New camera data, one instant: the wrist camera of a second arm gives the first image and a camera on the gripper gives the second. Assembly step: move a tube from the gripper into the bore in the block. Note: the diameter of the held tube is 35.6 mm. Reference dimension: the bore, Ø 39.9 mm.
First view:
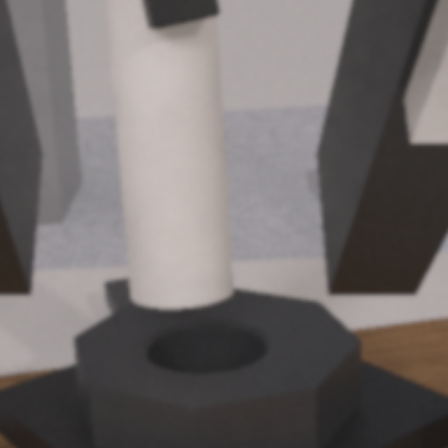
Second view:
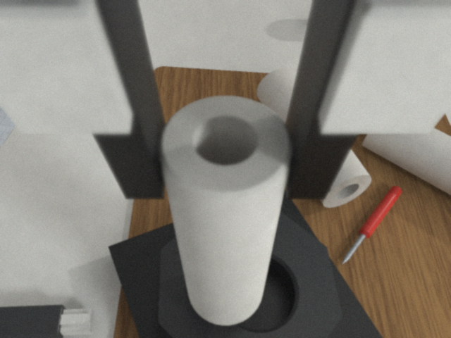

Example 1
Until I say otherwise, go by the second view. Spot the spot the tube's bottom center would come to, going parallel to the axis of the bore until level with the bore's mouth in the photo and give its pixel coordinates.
[223, 296]
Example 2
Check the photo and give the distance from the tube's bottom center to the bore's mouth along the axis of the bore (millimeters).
12.6 mm
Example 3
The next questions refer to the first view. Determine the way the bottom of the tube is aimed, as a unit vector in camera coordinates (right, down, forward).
[0.07, 0.98, 0.20]
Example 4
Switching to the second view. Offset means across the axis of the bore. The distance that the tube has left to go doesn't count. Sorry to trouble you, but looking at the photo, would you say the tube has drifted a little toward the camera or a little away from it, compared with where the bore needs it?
toward
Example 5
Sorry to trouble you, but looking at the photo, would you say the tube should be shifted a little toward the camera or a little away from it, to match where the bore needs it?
away
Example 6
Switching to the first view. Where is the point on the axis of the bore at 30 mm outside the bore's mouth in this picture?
[202, 259]
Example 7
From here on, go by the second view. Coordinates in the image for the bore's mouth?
[257, 288]
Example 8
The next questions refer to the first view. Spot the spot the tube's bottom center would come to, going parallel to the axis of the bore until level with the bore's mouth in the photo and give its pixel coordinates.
[184, 326]
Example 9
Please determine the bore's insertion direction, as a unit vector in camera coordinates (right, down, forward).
[0.06, 0.96, 0.29]
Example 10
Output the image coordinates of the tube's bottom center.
[182, 292]
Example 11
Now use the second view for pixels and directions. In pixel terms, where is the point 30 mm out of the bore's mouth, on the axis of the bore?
[267, 264]
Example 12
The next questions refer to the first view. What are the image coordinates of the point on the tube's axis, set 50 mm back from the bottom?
[171, 148]
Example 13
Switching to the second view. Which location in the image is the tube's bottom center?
[225, 286]
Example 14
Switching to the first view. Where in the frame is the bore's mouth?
[206, 345]
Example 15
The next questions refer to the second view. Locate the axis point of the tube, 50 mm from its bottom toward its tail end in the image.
[225, 238]
